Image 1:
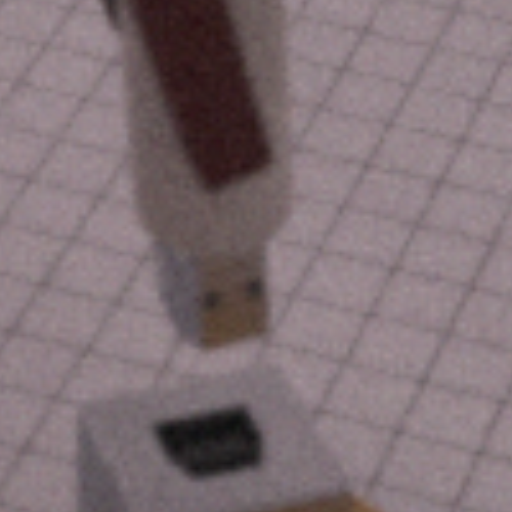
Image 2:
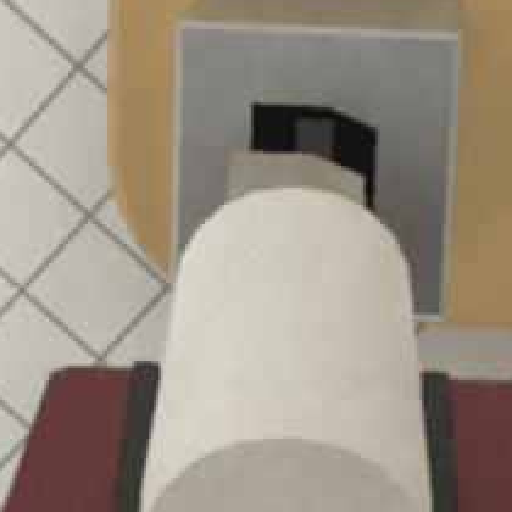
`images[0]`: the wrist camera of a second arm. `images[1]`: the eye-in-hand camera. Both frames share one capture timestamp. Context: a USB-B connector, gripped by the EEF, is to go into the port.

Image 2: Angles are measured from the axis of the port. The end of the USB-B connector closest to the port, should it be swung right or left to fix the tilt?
It should be swung right.

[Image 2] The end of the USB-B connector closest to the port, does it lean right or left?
It leans left.

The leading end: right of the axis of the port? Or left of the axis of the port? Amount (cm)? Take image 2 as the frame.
0.00 cm

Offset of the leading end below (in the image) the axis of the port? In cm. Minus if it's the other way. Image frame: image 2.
-0.02

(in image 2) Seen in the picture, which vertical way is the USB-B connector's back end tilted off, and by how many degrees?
Down, 6°

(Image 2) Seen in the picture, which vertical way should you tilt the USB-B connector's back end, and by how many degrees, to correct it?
Up, 6°

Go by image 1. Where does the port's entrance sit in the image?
[213, 443]

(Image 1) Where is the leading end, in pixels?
[220, 316]

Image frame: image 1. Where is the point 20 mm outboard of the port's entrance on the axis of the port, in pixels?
[221, 253]

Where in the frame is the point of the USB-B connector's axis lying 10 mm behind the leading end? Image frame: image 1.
[215, 225]

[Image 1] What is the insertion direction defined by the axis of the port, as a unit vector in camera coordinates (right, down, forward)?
[0.02, 0.78, 0.62]

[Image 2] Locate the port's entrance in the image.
[312, 173]

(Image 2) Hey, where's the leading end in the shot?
[295, 220]

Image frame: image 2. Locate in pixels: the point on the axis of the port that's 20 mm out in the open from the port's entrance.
[286, 250]

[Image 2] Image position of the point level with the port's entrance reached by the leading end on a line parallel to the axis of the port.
[312, 171]

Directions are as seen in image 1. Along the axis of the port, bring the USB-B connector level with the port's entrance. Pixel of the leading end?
[214, 443]
